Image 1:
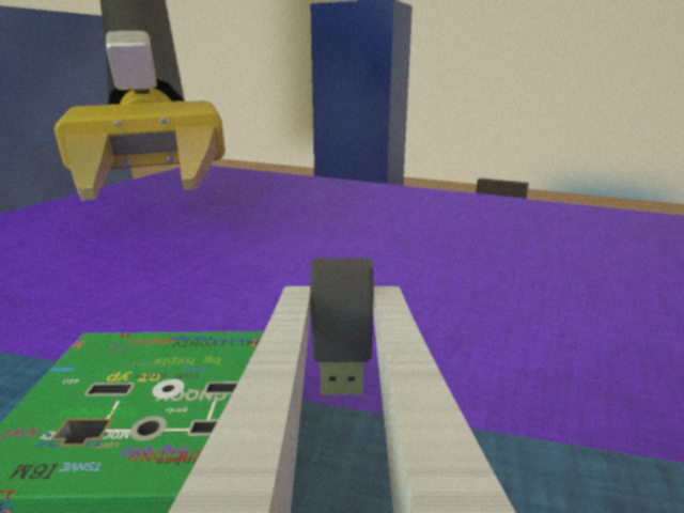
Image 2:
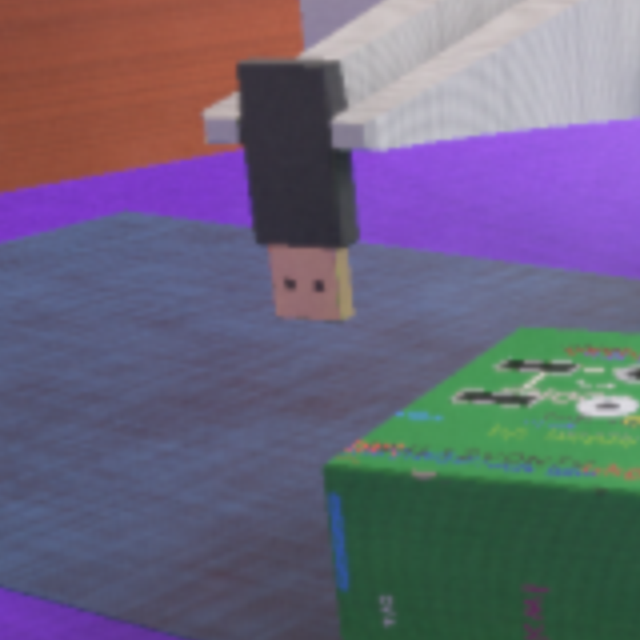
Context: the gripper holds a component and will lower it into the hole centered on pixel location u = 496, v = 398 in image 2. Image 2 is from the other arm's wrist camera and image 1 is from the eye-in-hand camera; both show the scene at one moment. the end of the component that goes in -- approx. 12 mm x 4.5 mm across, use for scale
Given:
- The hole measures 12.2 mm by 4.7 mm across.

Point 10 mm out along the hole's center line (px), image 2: (491, 335)
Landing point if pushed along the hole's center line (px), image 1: (342, 411)
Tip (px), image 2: (315, 316)
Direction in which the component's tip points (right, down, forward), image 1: [0.00, 0.92, 0.39]

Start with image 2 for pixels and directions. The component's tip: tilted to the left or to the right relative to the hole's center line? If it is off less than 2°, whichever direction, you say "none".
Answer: none
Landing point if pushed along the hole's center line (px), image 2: (320, 362)
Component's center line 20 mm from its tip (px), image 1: (342, 330)
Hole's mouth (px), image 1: (226, 387)
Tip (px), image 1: (342, 390)
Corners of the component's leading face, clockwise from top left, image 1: (321, 385), (362, 385), (363, 395), (320, 395)

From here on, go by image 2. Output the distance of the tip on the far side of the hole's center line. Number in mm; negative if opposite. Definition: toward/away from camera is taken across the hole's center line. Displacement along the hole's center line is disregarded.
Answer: 27
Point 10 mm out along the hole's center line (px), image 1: (223, 361)
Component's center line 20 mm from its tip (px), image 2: (302, 192)
